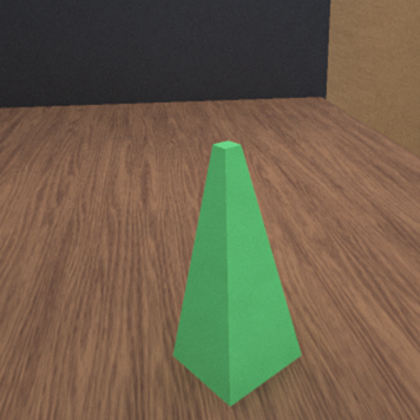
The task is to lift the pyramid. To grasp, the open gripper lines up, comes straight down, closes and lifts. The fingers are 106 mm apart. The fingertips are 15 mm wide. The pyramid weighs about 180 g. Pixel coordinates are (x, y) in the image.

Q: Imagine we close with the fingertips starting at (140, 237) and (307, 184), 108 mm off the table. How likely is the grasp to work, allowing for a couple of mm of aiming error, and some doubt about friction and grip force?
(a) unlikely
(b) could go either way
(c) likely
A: c
